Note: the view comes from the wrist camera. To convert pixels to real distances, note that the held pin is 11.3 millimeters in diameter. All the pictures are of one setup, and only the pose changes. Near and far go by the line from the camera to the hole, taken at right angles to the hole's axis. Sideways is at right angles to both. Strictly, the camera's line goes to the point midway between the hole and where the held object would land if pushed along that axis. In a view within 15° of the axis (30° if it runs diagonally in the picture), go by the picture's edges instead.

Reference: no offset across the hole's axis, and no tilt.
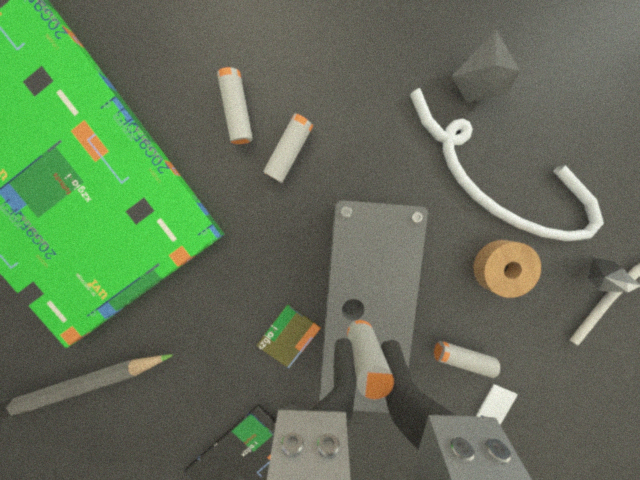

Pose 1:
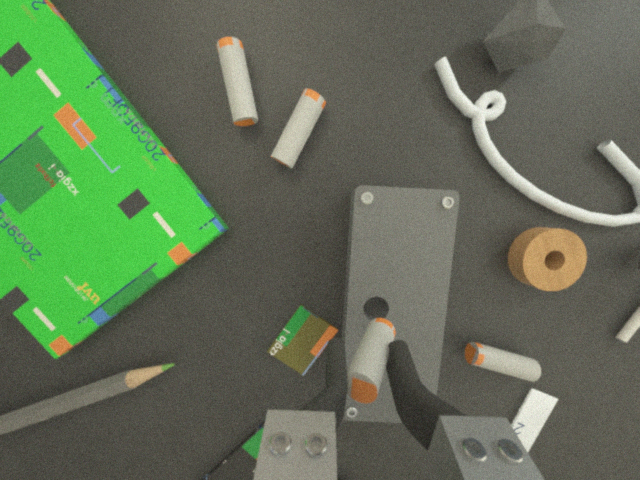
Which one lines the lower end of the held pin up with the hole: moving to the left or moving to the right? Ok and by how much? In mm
Right, 2 mm
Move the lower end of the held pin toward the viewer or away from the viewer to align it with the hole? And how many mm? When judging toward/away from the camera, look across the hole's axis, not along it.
Toward, 4 mm
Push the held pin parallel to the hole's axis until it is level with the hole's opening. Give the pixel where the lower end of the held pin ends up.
(375, 317)
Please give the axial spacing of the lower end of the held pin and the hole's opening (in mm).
13 mm

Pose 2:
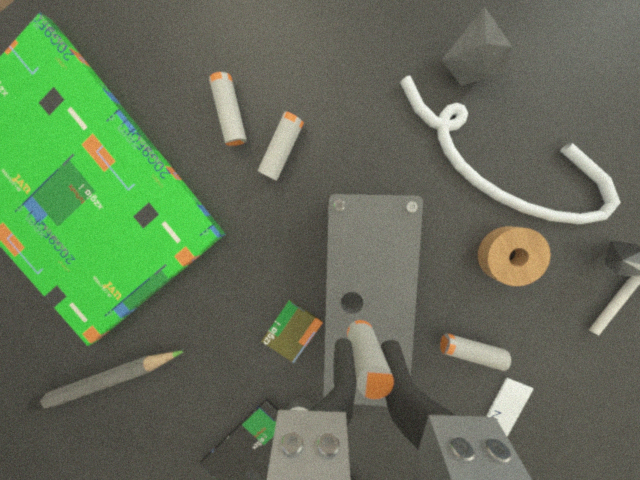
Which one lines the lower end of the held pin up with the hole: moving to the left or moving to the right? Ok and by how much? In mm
Left, 2 mm
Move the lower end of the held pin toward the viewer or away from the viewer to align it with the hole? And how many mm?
Toward, 4 mm
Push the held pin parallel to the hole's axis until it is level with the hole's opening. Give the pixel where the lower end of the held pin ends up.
(356, 309)
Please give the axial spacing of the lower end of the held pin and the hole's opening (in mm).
27 mm

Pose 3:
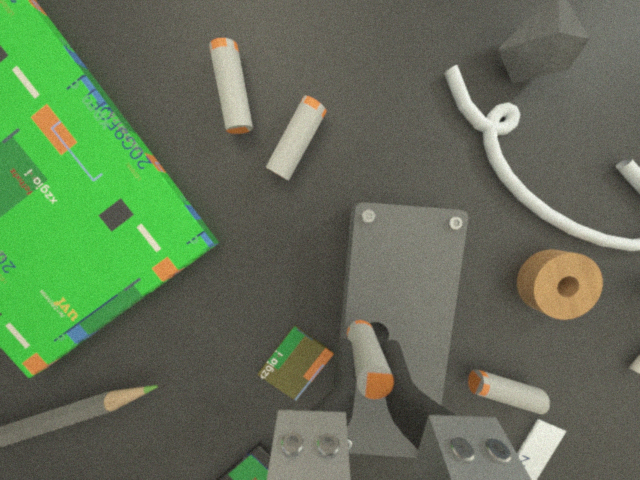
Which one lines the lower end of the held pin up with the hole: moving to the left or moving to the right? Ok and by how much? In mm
Right, 6 mm
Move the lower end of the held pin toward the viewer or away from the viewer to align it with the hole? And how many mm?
Away, 4 mm
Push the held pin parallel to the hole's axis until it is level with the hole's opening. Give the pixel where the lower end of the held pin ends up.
(359, 331)
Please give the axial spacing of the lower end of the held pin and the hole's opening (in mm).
1 mm

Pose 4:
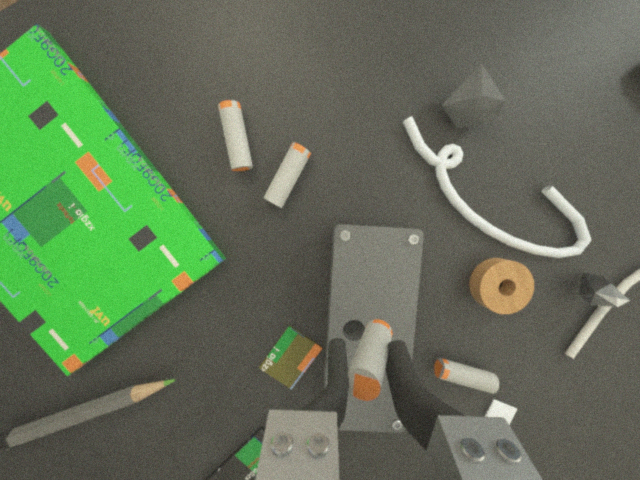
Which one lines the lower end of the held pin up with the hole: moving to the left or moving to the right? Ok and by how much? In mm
Left, 11 mm
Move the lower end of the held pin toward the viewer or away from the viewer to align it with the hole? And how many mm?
Away, 9 mm
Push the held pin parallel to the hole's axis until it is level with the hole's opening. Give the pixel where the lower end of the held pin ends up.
(366, 308)
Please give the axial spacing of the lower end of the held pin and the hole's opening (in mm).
30 mm

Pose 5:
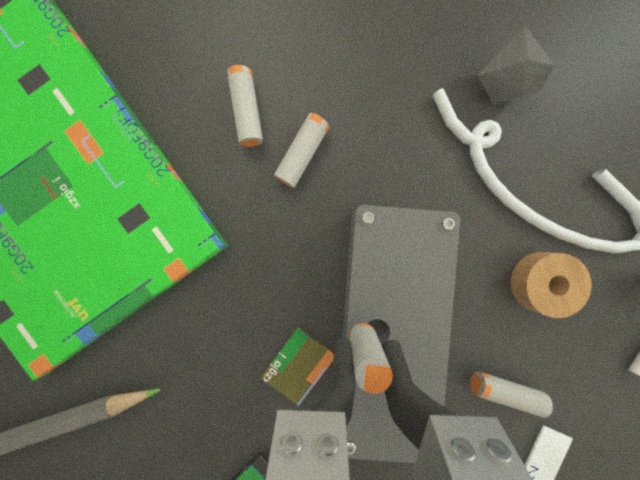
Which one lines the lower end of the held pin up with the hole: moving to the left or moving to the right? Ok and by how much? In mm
Right, 6 mm
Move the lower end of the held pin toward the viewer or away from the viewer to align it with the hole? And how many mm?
Away, 3 mm
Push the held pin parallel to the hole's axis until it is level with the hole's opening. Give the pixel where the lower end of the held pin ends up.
(361, 332)
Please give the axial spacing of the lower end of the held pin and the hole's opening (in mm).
5 mm

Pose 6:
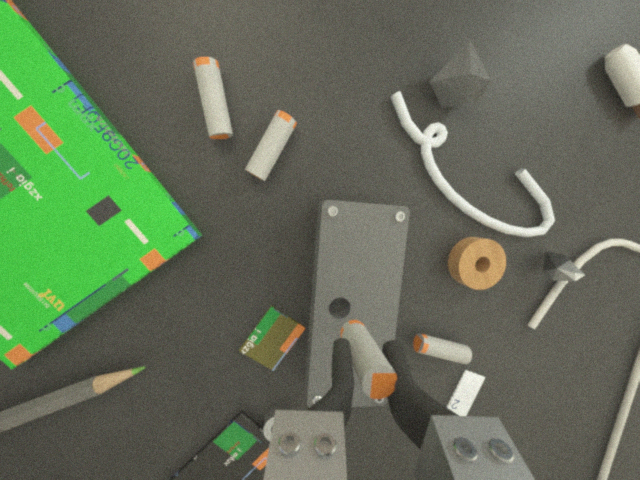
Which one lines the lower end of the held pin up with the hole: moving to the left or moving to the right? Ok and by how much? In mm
0 mm
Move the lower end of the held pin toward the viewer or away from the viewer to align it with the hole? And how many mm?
0 mm
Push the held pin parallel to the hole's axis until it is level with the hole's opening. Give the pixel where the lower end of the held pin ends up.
(339, 307)
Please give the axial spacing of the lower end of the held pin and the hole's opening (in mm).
28 mm

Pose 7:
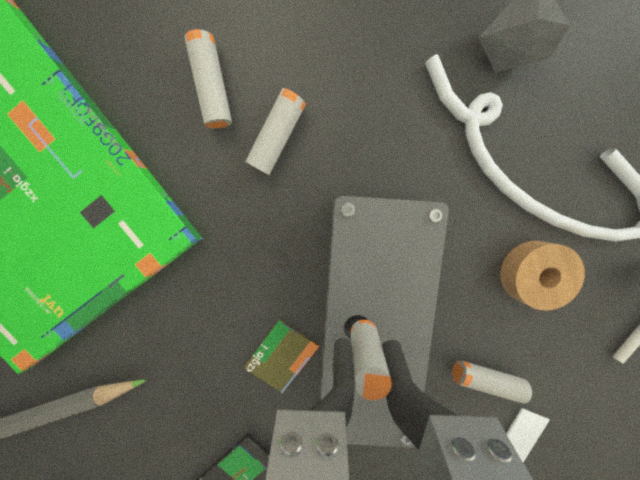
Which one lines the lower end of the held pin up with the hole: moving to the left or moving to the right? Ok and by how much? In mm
Left, 2 mm
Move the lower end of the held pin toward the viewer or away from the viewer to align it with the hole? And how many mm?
Toward, 2 mm
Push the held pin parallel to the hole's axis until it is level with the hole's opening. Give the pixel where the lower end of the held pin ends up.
(363, 329)
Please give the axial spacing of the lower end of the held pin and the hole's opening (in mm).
2 mm
